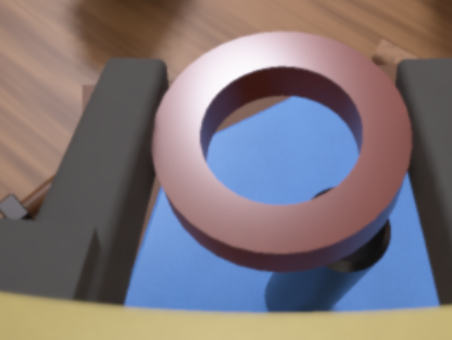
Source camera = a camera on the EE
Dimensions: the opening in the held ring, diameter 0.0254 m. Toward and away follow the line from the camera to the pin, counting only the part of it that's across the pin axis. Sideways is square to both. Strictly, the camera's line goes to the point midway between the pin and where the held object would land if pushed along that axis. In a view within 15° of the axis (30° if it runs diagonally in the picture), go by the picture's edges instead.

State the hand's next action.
Swing the held ring's top 10 degrees right, pivoting on its bottom. Move the held ring 15.4 mm right. Then push it straight on.
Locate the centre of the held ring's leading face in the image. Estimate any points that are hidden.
(282, 158)
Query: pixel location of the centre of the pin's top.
(348, 225)
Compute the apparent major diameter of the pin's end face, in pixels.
76 px
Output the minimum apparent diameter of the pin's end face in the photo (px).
69 px
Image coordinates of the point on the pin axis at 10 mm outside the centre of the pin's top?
(362, 205)
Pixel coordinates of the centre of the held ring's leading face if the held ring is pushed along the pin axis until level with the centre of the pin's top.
(274, 183)
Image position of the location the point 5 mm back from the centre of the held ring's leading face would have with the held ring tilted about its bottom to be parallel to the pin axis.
(287, 144)
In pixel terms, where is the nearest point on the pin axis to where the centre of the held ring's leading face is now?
(363, 203)
